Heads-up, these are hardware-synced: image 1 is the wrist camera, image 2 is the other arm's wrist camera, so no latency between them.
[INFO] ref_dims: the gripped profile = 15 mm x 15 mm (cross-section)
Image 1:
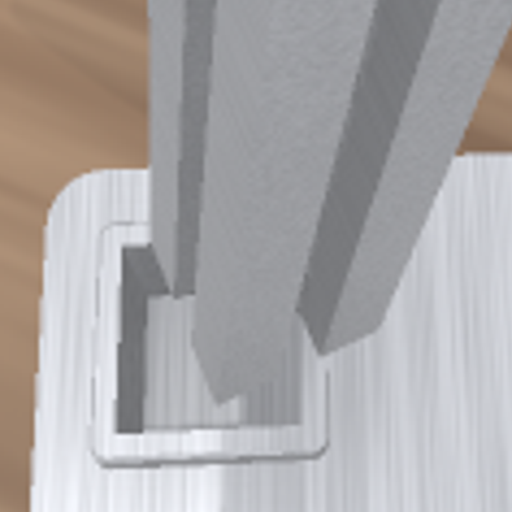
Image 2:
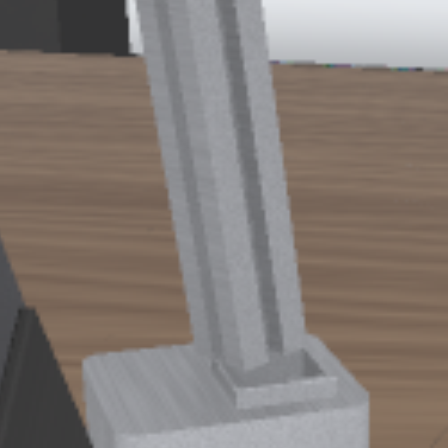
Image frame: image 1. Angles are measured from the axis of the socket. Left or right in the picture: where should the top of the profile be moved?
Left
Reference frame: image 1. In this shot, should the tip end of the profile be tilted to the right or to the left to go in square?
It should be tilted to the right.
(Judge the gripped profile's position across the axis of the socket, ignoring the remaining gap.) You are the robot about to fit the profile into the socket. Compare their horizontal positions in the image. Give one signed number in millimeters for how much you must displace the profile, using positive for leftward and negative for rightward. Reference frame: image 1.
+4.9 mm
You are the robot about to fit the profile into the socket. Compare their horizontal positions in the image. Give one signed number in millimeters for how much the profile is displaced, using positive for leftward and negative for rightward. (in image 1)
-4.9 mm
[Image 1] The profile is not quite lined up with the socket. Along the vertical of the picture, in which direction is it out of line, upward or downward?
Upward
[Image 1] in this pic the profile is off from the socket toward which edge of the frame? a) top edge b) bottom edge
a
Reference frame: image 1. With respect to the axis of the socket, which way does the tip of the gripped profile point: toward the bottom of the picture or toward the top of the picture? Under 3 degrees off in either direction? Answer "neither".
neither
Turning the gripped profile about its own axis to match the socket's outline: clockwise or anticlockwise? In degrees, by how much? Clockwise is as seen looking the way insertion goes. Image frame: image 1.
clockwise, 23 degrees
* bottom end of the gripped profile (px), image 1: (263, 285)
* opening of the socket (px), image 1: (209, 333)
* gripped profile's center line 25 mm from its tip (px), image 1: (279, 203)
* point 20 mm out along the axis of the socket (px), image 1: (188, 278)
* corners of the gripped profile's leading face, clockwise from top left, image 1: (150, 240), (308, 172), (378, 330), (216, 406)
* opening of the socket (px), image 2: (274, 365)
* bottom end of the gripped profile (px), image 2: (251, 349)
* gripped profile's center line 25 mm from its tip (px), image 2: (232, 225)
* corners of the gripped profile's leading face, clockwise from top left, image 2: (195, 352), (258, 327), (307, 345), (244, 372)
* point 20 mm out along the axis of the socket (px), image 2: (271, 268)
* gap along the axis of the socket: 5.0 mm
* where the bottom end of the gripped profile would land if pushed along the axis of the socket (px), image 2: (252, 373)
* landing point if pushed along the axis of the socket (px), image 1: (267, 298)
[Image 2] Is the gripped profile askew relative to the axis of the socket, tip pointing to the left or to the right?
right
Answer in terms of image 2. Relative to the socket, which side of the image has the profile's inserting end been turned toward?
Right
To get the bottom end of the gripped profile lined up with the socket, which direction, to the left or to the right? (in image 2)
right
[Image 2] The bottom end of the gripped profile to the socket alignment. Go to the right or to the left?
right
